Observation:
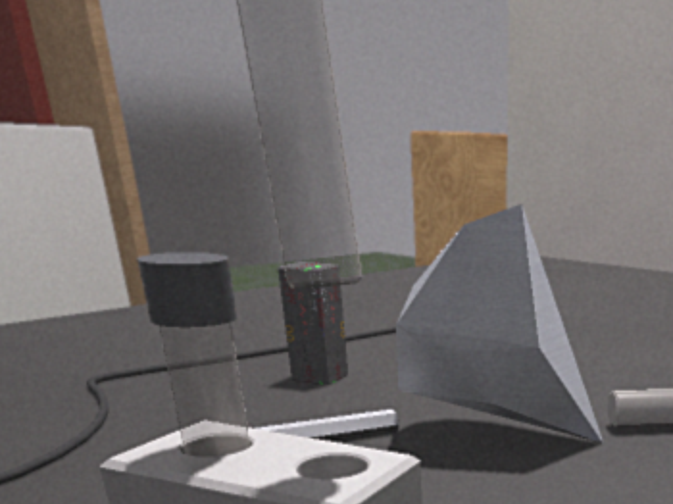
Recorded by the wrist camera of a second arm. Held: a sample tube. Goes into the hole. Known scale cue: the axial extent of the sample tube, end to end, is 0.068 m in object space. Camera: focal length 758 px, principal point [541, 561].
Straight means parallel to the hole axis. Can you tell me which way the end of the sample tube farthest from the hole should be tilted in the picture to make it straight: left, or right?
Right
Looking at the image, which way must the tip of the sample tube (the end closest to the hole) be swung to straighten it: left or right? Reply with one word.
left
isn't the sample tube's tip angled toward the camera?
yes
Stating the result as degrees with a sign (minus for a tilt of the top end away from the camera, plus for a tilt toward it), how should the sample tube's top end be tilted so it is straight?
+6°
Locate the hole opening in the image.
[332, 464]
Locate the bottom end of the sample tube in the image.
[325, 284]
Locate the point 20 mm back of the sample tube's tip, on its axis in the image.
[306, 162]
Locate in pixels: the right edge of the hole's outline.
[368, 462]
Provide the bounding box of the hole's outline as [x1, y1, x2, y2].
[295, 452, 368, 478]
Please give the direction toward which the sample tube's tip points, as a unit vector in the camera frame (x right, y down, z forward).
[0.06, 0.92, 0.40]
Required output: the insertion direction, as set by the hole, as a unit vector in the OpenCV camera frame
[-0.03, 0.88, 0.48]
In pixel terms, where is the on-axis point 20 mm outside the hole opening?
[322, 367]
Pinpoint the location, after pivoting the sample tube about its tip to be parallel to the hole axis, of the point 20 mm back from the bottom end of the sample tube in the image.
[313, 162]
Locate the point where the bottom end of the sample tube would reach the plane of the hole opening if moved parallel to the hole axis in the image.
[343, 464]
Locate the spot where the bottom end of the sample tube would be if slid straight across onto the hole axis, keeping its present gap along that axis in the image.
[313, 284]
